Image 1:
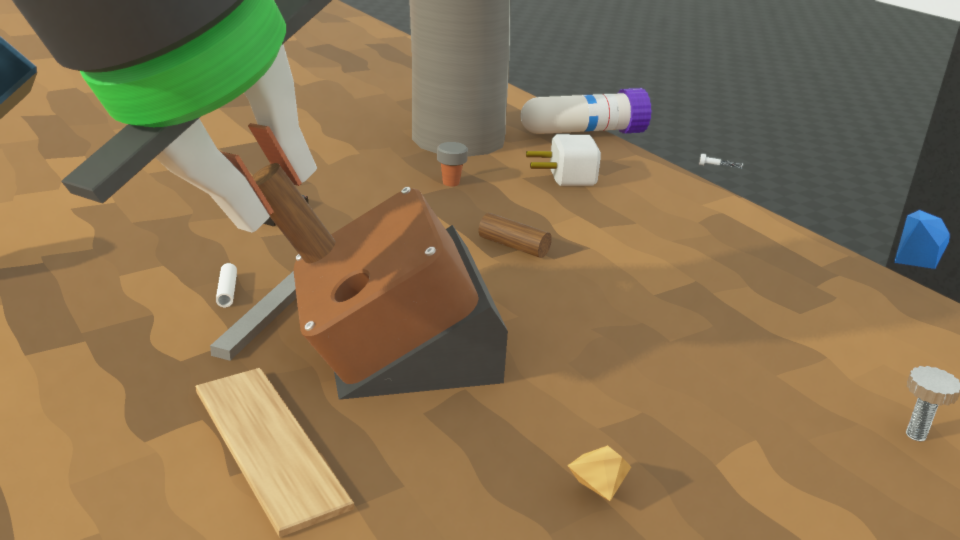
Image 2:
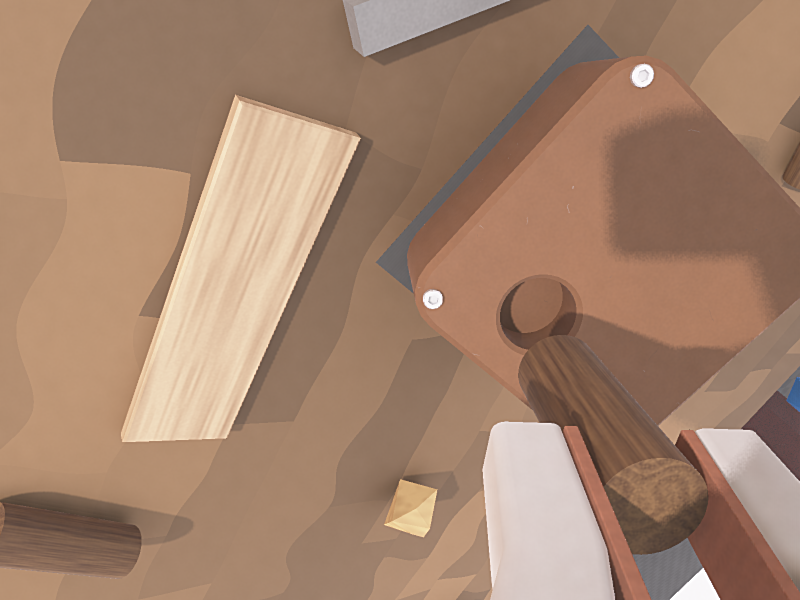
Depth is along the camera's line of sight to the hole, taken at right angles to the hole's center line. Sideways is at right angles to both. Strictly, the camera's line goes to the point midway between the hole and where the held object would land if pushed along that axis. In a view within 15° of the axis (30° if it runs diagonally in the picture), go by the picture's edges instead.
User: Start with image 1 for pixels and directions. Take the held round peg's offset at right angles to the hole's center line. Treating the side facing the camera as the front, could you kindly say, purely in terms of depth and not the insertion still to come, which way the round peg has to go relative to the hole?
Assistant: Toward the back
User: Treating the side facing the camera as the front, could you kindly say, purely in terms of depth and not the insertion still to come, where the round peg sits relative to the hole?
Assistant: In front of it
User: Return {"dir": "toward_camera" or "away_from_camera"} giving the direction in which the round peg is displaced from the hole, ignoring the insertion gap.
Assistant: {"dir": "toward_camera"}
